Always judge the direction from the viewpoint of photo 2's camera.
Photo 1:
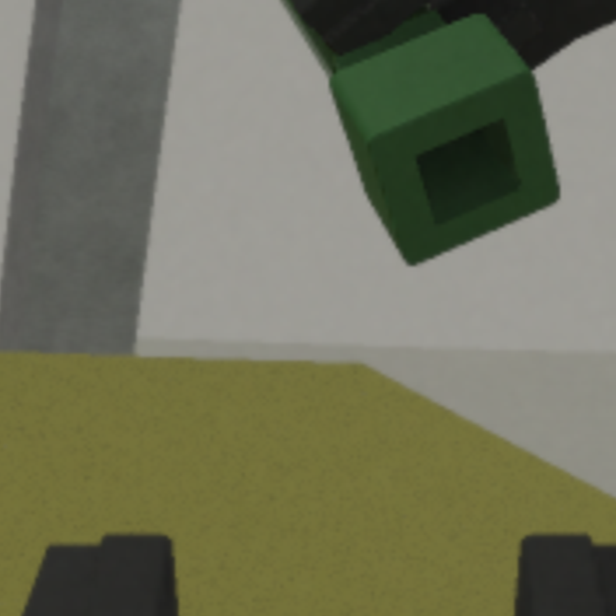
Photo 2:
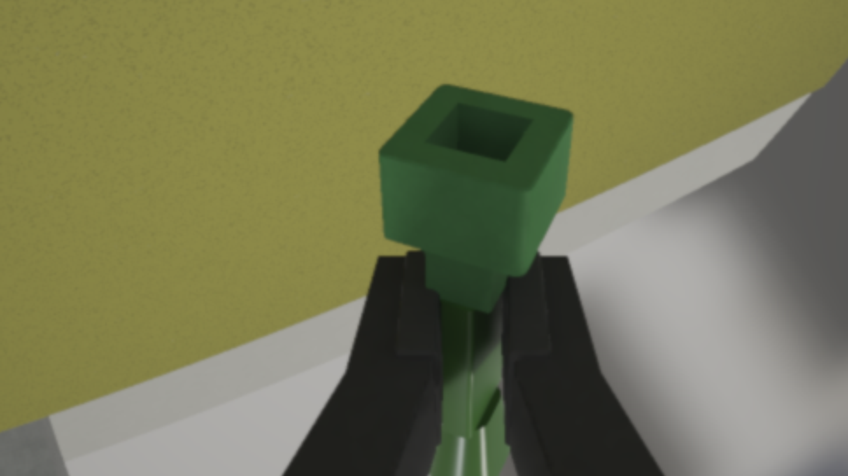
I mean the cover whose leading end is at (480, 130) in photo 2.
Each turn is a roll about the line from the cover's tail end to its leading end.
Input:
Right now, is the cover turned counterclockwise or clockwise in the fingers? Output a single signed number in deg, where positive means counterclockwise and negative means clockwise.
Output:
-22
